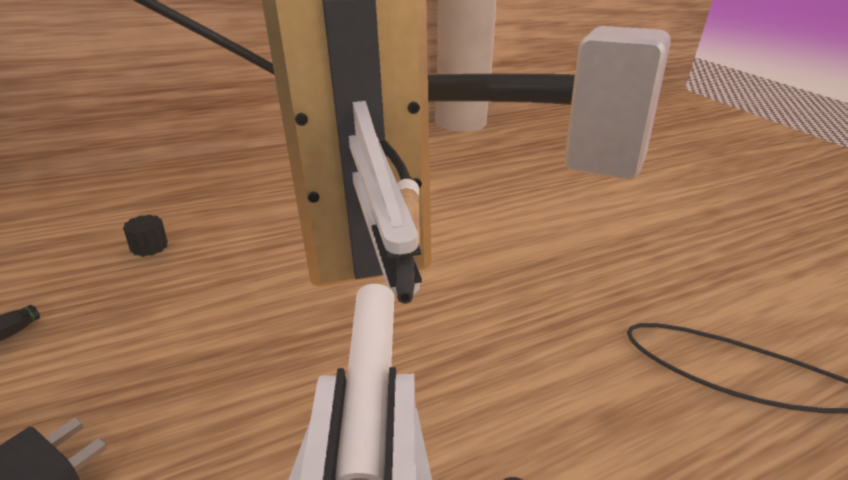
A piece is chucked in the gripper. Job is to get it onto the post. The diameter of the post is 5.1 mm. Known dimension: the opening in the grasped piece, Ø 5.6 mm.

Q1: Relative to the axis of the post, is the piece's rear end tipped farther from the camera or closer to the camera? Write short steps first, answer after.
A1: If it were straight, the piece would be seen about 39° from end-on
It's seen about 48° from end-on
Its rear end leans 48 - 39 = 9° farther from the camera, so its leading end points closer to the camera
=> farther

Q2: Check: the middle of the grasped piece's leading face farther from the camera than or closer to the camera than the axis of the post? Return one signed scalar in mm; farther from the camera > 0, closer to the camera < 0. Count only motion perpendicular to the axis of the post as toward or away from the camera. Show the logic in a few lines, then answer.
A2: Leading end at [375, 295], post at [404, 297]
Gap along the axis ≈ 4.4 mm
Pushed straight on, it lands at [376, 285]
Its miss has a component of 11.1 px closer to the camera
Scale that way ≈ 3.09 px/mm
Offset = 11.1 / 3.09 = 3.6 mm
=> -3.6

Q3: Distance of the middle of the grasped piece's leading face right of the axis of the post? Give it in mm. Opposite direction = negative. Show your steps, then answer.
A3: Leading end at [375, 295], post at [404, 297]
Gap along the axis ≈ 4.4 mm
Pushed straight on, it lands at [376, 285]
Its miss has a component of 29.0 px left
Scale that way ≈ 3.9 px/mm
Offset = 29.0 / 3.9 = 7.4 mm
=> -7.4

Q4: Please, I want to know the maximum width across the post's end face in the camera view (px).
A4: 15

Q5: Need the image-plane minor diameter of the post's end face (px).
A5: 12

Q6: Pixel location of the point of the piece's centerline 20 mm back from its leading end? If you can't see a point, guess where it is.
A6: [370, 364]

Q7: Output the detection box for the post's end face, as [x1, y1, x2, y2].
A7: [397, 291, 412, 303]

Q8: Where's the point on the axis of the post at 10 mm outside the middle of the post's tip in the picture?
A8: [404, 323]

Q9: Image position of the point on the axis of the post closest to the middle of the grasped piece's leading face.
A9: [404, 308]
